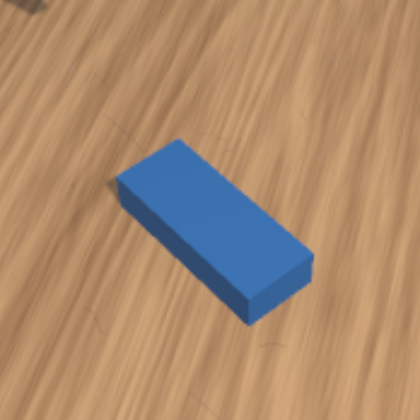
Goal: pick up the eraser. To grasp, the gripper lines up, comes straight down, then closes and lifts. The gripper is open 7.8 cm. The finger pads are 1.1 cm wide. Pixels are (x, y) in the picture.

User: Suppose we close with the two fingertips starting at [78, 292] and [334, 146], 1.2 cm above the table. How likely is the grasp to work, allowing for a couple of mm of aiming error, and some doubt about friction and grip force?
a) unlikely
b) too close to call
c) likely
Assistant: b
